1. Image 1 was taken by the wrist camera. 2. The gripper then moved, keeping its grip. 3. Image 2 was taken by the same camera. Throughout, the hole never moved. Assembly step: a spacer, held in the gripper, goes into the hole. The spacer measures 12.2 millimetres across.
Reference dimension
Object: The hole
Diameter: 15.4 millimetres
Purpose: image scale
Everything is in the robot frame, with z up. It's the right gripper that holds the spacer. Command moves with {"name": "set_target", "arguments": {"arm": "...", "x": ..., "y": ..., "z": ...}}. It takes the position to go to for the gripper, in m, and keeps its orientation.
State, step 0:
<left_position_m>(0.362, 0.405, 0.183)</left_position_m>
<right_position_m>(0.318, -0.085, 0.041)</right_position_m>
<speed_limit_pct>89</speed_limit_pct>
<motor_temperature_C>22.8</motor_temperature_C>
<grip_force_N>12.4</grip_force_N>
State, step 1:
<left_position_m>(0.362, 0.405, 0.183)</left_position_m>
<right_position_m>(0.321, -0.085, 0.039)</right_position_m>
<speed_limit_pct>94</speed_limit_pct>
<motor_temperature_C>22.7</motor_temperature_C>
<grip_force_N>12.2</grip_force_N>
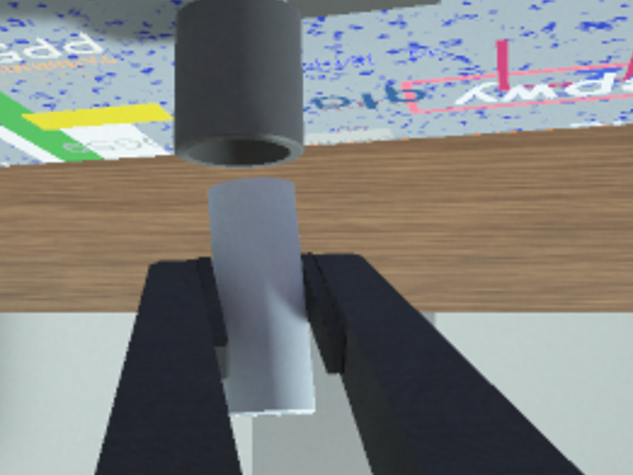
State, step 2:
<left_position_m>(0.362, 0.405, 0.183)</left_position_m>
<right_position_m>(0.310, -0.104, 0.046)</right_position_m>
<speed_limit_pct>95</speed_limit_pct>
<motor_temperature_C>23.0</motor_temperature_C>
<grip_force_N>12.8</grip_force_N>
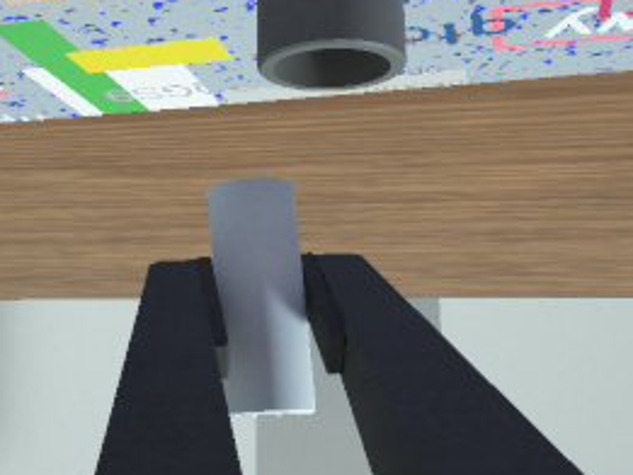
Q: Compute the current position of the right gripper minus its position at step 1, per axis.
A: (-0.011, -0.019, 0.007)
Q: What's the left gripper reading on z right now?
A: 0.183 m
